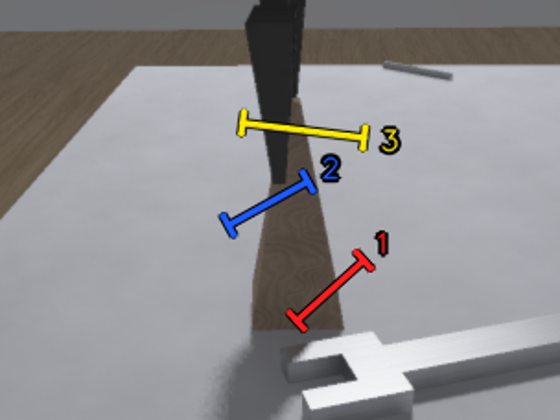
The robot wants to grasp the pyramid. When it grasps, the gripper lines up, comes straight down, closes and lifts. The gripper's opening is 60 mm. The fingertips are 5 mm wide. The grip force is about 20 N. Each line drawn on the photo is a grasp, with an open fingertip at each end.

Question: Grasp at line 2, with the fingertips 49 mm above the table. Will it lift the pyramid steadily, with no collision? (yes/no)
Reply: no
